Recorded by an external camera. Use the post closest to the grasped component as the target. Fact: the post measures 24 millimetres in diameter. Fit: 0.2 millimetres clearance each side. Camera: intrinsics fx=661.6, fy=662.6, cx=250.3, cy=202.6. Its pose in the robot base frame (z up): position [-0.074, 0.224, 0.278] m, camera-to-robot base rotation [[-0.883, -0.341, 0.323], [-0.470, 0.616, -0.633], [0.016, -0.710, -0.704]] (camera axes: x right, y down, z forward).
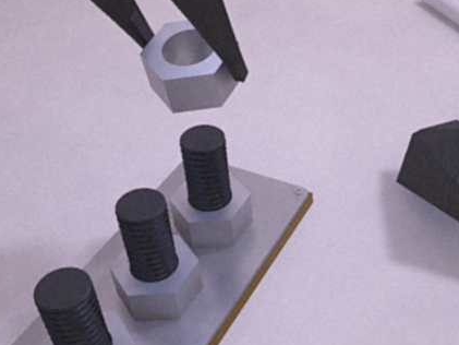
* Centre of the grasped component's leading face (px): (197, 81)
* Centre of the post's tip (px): (202, 137)
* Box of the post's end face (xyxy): [180, 124, 223, 150]
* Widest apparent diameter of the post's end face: 43 px
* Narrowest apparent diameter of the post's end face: 26 px
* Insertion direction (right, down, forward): [0.06, 0.74, 0.67]
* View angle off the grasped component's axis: 49°
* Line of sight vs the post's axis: 54°

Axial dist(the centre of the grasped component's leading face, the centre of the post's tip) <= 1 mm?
No
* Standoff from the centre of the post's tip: 33.2 mm
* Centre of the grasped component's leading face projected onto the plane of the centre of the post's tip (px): (204, 138)

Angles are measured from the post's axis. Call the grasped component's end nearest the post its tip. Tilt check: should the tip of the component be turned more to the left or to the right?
left

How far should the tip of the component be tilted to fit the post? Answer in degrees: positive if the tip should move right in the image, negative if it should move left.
-6°

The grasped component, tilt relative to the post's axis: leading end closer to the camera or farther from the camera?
Farther

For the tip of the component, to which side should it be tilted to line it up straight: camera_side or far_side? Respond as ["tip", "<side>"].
["tip", "camera_side"]

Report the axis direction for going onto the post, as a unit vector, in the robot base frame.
[-0.08, 0.00, -1.00]

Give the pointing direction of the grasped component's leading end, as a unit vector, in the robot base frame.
[-0.06, -0.20, -0.98]

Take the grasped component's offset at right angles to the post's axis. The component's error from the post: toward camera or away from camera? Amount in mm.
Toward camera, 1.4 mm.

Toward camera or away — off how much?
1.4 mm toward the camera.
